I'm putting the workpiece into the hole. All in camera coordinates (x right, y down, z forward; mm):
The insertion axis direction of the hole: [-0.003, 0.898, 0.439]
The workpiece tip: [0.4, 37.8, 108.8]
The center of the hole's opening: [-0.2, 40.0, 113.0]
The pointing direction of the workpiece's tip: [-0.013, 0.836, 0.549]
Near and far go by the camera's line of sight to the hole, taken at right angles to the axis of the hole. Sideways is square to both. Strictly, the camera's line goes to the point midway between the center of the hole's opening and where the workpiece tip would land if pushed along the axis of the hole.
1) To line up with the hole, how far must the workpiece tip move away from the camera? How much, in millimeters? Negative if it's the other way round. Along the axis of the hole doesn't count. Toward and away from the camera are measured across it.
2.8
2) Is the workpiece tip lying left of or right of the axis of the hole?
Right
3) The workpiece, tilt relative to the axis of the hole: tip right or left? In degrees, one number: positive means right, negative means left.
-1
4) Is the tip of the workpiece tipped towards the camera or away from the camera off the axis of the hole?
Away
